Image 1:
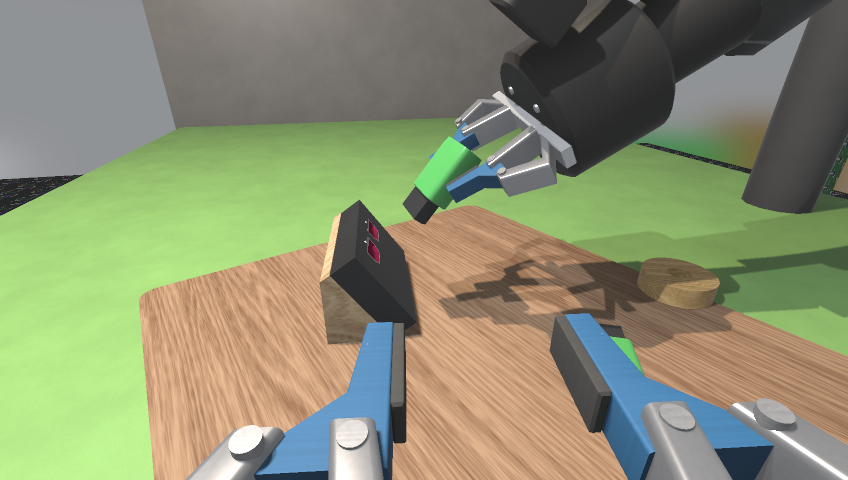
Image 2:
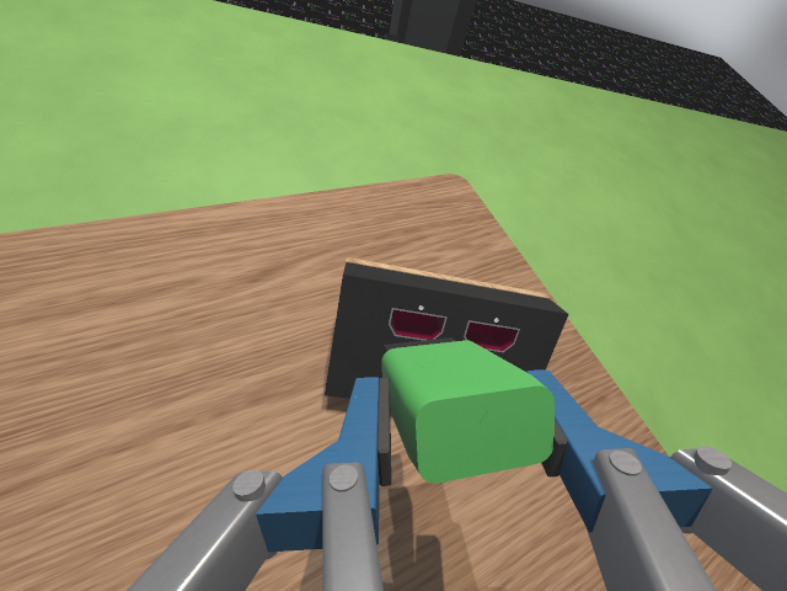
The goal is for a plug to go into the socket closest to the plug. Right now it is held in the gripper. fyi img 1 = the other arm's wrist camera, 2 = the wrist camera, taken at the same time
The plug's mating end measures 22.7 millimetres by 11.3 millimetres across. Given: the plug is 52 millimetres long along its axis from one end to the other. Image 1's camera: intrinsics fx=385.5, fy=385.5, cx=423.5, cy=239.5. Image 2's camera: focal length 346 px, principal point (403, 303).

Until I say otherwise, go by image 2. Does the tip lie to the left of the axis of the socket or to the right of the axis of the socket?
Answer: left
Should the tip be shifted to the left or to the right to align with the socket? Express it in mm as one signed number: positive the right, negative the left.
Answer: 2
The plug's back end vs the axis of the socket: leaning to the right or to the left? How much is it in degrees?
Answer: right, 11°
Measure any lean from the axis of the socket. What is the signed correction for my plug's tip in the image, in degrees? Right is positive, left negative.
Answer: 11°
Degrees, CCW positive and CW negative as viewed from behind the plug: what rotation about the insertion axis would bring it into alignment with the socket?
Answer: -13°
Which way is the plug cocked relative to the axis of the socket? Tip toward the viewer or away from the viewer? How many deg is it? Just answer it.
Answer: away, 13°
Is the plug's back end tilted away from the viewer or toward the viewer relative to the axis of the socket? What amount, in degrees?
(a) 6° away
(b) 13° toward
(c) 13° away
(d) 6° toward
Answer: b
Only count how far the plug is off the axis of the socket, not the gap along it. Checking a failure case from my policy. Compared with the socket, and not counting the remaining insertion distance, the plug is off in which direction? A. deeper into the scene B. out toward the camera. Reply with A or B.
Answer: B
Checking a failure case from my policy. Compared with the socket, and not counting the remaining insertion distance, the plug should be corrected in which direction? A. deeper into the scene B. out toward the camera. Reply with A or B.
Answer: A
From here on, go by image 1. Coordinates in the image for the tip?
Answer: (414, 215)
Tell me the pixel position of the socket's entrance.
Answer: (373, 251)
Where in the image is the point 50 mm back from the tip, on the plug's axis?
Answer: (463, 150)
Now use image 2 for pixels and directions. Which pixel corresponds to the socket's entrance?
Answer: (416, 325)
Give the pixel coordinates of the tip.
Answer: (418, 357)
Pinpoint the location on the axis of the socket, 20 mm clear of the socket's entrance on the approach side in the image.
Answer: (422, 348)
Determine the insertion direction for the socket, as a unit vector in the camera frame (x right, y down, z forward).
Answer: [-0.08, -0.38, 0.92]
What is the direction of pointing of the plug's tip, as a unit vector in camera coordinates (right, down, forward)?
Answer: [-0.20, -0.12, 0.97]
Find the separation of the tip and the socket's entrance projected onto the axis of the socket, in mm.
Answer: 37 mm
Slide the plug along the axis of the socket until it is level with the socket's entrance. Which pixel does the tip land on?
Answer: (408, 312)
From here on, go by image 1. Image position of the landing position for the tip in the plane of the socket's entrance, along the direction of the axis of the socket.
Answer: (368, 248)
